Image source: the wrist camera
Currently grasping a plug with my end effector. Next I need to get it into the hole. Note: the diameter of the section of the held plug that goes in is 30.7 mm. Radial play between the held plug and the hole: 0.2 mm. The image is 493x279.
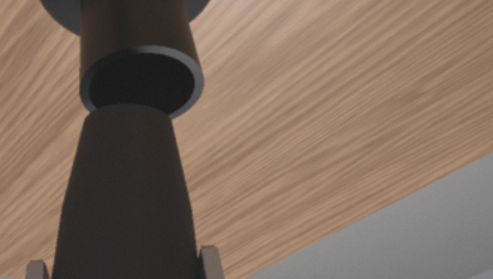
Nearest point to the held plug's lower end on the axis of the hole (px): (146, 123)
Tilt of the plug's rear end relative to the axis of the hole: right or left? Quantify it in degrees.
Left, 6°
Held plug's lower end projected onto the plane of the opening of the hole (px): (124, 91)
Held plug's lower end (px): (127, 125)
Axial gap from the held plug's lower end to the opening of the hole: 11.4 mm
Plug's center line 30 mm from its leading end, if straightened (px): (138, 246)
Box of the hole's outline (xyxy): [89, 53, 195, 121]
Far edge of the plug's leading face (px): (131, 144)
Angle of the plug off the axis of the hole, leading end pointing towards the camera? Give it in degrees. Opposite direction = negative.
8
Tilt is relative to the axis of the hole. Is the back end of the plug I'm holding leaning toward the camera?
No.
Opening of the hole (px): (142, 89)
